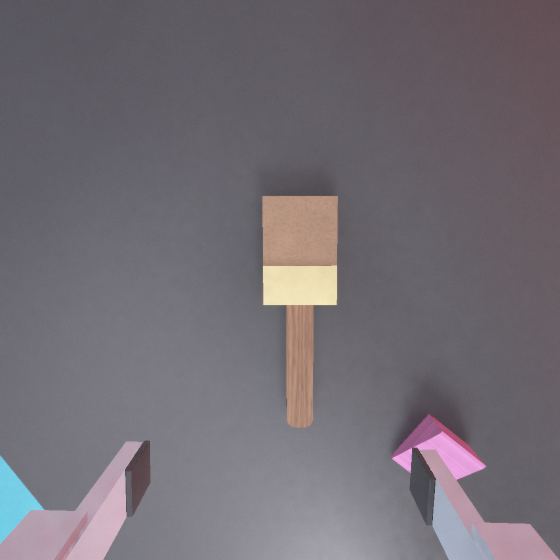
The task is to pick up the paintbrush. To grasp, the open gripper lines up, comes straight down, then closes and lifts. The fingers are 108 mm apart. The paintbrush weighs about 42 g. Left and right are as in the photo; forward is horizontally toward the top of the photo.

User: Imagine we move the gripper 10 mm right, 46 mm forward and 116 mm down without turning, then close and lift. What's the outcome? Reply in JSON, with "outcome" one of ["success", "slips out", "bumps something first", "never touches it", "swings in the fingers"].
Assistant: {"outcome": "success"}

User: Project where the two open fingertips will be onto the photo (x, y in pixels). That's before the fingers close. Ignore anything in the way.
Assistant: [217, 302] and [376, 306]

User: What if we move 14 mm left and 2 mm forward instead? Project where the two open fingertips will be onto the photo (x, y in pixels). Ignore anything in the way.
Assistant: [117, 456] and [377, 463]

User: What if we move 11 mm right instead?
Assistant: [177, 461] and [438, 468]

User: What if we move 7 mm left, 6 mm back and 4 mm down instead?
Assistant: [137, 469] and [390, 476]

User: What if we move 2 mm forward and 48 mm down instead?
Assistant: [179, 407] and [383, 413]

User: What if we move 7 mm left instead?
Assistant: [132, 461] and [392, 468]

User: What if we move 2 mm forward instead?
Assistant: [150, 457] and [410, 464]

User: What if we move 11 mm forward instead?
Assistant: [149, 435] and [411, 442]

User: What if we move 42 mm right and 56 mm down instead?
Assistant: [258, 405] and [457, 410]
